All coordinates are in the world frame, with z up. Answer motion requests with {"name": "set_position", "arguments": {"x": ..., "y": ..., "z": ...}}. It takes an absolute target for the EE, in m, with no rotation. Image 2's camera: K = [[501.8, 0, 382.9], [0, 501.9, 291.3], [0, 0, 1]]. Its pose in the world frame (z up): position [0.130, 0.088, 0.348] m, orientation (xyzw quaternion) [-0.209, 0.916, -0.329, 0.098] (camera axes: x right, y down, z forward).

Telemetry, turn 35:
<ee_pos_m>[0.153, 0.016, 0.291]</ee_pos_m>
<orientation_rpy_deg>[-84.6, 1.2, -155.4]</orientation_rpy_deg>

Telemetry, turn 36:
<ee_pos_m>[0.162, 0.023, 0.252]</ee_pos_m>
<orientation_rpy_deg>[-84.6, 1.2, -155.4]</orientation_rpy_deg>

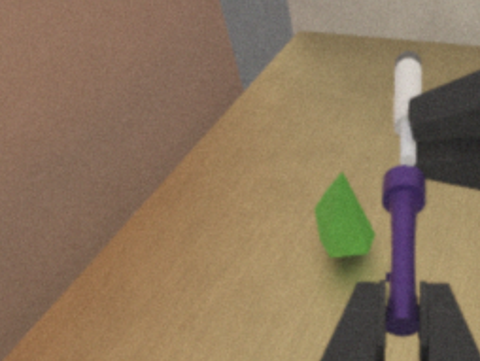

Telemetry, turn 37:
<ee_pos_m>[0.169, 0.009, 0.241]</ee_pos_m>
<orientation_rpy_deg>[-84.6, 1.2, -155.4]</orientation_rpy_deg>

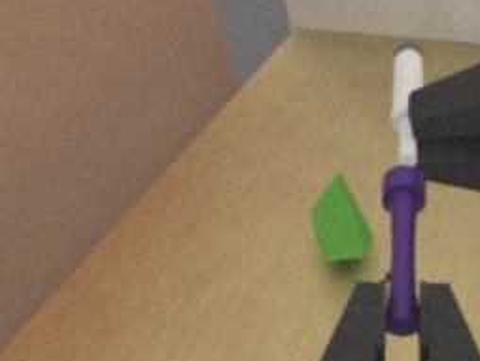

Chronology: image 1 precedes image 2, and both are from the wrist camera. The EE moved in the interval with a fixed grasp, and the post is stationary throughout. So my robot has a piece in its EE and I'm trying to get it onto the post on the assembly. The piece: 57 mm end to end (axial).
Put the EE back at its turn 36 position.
{"name": "set_position", "arguments": {"x": 0.162, "y": 0.023, "z": 0.252}}
